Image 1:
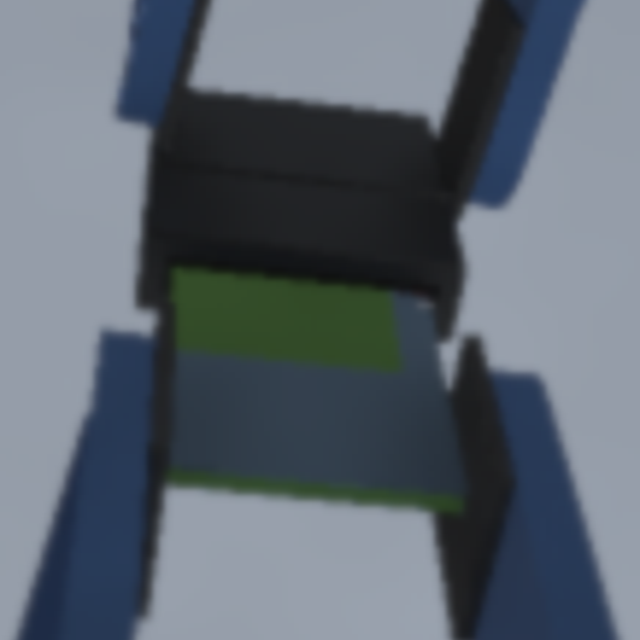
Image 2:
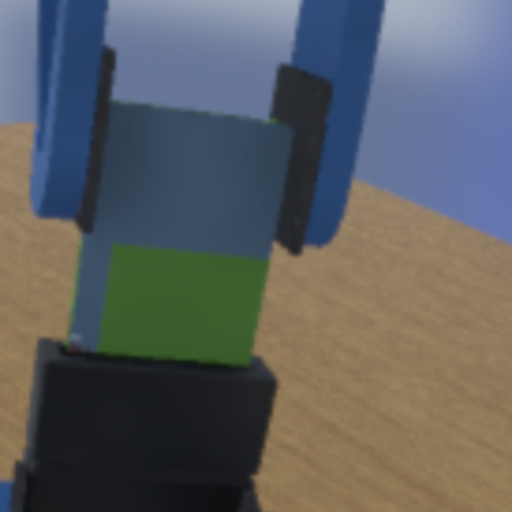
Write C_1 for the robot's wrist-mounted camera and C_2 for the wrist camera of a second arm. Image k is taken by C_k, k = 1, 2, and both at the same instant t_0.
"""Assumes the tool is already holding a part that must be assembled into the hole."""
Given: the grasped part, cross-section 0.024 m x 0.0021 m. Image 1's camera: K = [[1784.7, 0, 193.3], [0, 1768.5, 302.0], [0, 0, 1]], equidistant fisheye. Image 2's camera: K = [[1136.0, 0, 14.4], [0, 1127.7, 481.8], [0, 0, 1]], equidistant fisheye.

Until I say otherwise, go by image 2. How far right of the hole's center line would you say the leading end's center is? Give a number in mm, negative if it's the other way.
0.0

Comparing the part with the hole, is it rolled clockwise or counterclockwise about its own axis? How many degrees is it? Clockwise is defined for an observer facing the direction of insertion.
0°

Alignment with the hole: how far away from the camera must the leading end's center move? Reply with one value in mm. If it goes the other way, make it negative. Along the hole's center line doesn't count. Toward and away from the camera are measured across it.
0.0

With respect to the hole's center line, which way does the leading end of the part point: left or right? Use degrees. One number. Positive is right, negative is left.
0

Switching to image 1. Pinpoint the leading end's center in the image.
(301, 290)

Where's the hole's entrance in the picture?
(300, 289)

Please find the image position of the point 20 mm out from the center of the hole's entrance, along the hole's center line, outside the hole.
(309, 407)

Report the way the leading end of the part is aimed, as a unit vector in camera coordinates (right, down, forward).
[0.01, -0.50, 0.86]

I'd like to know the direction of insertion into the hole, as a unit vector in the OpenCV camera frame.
[0.01, -0.50, 0.86]

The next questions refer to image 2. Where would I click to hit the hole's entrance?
(158, 357)

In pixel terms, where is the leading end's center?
(158, 356)

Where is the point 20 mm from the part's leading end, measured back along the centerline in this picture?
(183, 206)

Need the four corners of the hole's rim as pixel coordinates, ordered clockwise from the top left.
(63, 346), (246, 361), (252, 368), (65, 353)

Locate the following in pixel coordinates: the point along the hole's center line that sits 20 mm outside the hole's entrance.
(183, 207)

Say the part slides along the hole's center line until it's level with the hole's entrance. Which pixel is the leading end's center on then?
(158, 357)

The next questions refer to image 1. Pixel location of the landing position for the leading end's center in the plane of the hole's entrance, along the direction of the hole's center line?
(300, 289)
